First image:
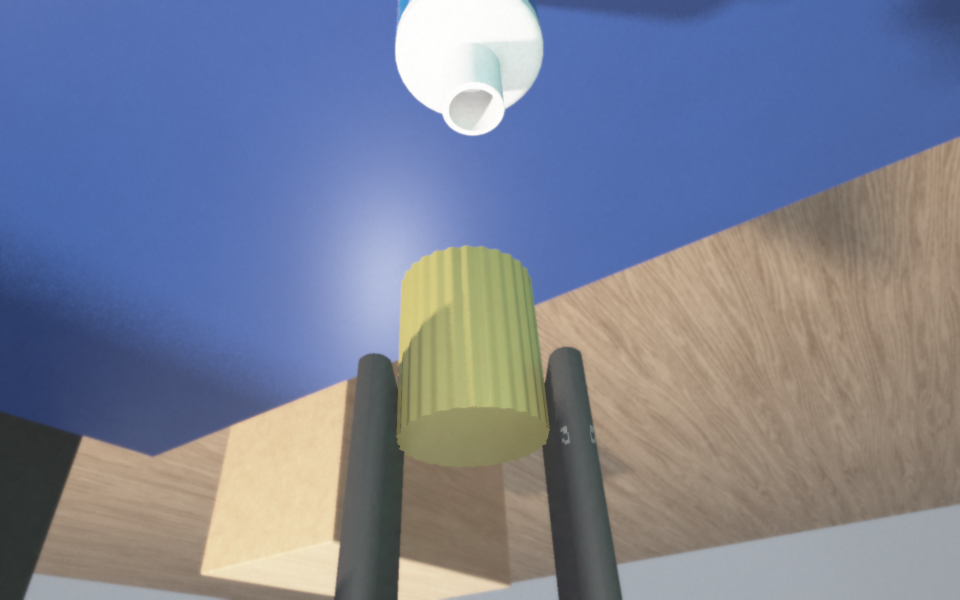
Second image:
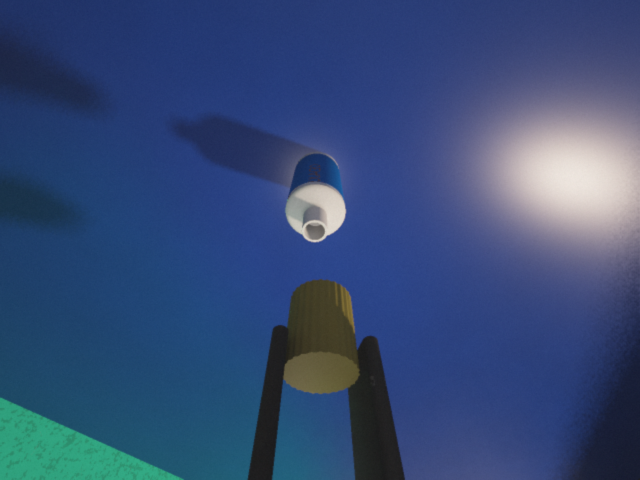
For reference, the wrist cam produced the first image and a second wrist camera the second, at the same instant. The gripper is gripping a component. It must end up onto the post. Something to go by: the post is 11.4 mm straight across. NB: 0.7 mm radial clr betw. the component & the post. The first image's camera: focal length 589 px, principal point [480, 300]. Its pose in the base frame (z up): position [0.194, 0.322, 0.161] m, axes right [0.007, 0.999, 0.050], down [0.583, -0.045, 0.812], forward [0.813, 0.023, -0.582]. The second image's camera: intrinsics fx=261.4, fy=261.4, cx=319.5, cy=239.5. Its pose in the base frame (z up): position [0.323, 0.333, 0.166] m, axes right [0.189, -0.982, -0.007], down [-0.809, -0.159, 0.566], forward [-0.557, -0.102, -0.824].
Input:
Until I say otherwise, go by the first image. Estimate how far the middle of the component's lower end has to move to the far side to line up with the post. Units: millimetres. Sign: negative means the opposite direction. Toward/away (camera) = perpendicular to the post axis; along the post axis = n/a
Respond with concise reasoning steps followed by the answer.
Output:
The first image: leading end at [466, 288], post at [473, 110]
The second image: leading end at [320, 301], post at [314, 231]
Let g be the gap along the axis, d the offset away from the first image's camera, and s the offset to the right in the first image
s ≈ -2.8 mm
In the first image it looks 24.3 mm out along the axis: 0.6 g + 0.8 d + 0.02 s = 24.3
In the second image it looks 21.6 mm out along the axis: 0.54 g - 0.84 d - 0.1 s = 21.6
Solving: g = 40.1 mm, d = 0.4 mm
So: -0.4
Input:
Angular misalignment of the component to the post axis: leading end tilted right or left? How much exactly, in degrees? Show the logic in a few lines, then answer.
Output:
Leading end at [466, 288]
20 mm back along its center line: [472, 417]
If it were straight, that would be at [472, 417]
The difference has a component of 0.0 px left
At about 8.04 px/mm, that's 0.0 / 8.04 = 0.0 mm
Its tail end leans asin(0.0 / 20) = 0° that way
So: 0°
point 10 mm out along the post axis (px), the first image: [476, 146]
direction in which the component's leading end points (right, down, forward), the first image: [-0.05, -0.81, 0.58]
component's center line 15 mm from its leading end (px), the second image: [320, 344]
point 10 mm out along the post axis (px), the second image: [314, 244]
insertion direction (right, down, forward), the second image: [0.01, -0.57, 0.82]
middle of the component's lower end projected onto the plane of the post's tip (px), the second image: [321, 231]
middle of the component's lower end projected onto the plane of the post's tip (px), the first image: [458, 113]
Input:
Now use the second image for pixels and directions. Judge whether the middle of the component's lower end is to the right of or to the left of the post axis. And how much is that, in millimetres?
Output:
2.9 mm right
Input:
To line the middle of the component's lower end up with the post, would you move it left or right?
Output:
left
